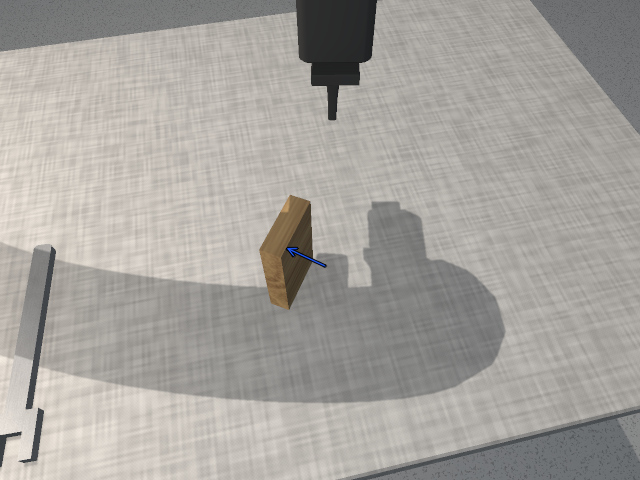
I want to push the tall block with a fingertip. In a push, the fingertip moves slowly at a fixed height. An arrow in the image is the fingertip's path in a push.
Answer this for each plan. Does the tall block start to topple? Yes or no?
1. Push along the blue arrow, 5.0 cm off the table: Yes
